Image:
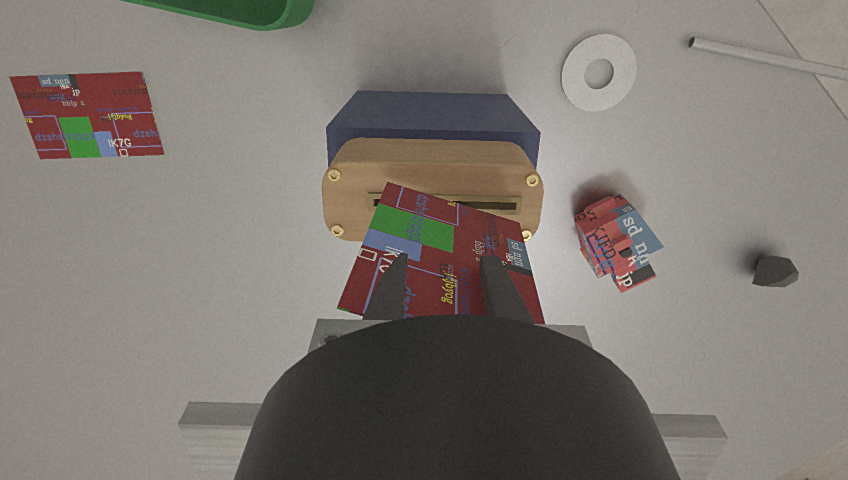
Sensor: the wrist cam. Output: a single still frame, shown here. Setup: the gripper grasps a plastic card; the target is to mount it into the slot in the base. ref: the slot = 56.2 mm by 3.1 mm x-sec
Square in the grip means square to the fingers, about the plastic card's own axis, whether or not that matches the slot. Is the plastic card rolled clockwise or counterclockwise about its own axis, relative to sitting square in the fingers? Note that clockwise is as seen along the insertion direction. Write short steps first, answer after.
Across its tip, its midline runs from [390, 183] to [515, 222]
Square in the fingers, that would run from [388, 199] to [520, 206]
So it's rolled about 16° clockwise
Final answer: Clockwise
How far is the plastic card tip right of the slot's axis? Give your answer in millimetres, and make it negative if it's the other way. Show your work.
Tip at [453, 203], slot at [444, 204]
Gap along the axis ≈ 1.7 mm
Pushed straight in, it lands at [453, 201]
Its miss has a component of 8.9 px right
Scale that way ≈ 2.56 px/mm
Offset = 8.9 / 2.56 = 3.5 mm
Final answer: 3.5
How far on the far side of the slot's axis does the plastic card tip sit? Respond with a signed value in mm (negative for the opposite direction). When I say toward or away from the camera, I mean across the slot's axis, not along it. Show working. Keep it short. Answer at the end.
Tip at [453, 203], slot at [444, 204]
Gap along the axis ≈ 1.7 mm
Pushed straight in, it lands at [453, 201]
Its miss has a component of 2.3 px towards the camera
Scale that way ≈ 2.39 px/mm
Offset = 2.3 / 2.39 = 1.0 mm
Final answer: -1.0
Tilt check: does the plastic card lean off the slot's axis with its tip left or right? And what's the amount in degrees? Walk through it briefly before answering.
Tip at [453, 203]
50 mm back along its center line: [451, 265]
If it were straight, that would be at [460, 263]
The difference has a component of 9.8 px left
At about 3.36 px/mm, that's 9.8 / 3.36 = 2.9 mm
Its rear end leans asin(2.9 / 50) = 3° that way, so its tip points right
Final answer: 3° right
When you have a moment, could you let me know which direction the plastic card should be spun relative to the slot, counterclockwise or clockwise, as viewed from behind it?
Counterclockwise
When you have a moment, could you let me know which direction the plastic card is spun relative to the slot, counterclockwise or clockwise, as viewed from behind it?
Clockwise
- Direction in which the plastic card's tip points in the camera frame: [0.07, -0.44, 0.90]
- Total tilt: 3°
